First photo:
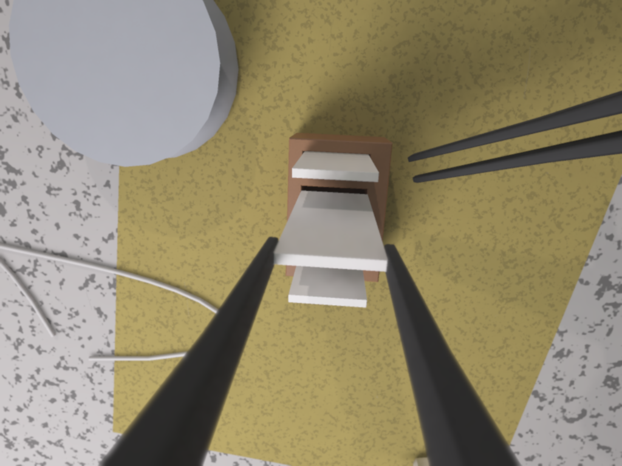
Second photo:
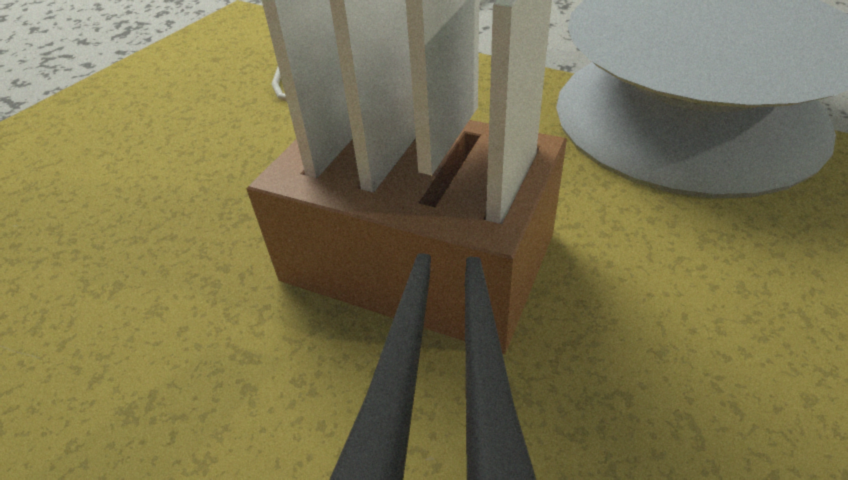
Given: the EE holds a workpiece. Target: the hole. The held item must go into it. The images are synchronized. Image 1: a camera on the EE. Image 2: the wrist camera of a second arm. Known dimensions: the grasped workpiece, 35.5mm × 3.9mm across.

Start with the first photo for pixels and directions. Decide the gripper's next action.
It's lined up and straight, so push it straight in.
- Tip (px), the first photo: (334, 196)
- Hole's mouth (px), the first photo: (334, 192)
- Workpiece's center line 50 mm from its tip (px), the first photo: (332, 222)
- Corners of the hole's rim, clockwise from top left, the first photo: (301, 185), (367, 189), (366, 198), (301, 194)
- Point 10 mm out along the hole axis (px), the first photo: (333, 195)
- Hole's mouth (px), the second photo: (451, 166)
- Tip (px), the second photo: (450, 138)
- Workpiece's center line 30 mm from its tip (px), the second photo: (447, 36)
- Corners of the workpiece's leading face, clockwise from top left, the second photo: (465, 106), (477, 108), (431, 175), (418, 172)
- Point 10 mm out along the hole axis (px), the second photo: (450, 138)
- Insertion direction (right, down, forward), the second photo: [0.05, 0.71, 0.70]
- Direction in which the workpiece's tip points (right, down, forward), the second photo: [0.05, 0.72, 0.70]
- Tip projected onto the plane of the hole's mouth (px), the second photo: (450, 166)
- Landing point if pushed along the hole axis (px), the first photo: (334, 192)
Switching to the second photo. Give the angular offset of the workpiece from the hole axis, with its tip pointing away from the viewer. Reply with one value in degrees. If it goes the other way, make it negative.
0.0
